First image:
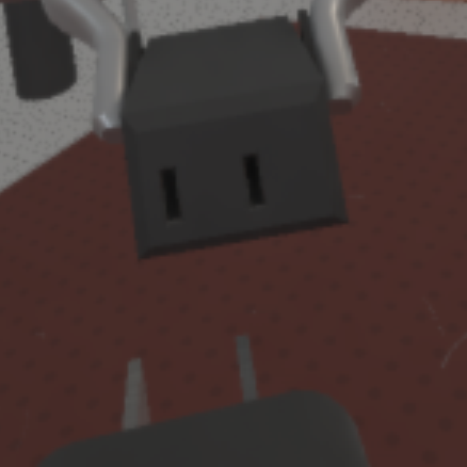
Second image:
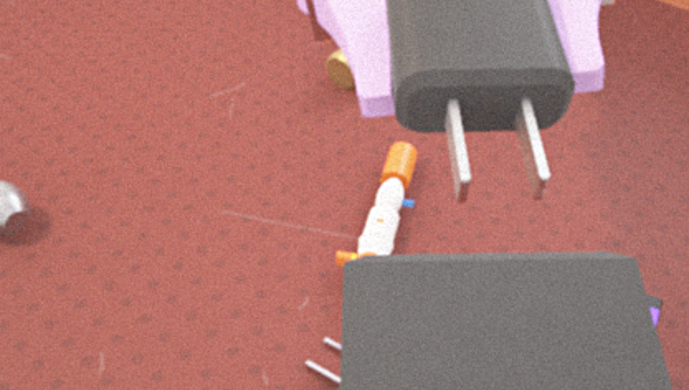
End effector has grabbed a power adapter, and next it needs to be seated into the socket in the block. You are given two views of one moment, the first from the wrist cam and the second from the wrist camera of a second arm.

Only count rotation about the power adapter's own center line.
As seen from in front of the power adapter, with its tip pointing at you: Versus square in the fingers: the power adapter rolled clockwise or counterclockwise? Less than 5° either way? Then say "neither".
Clockwise
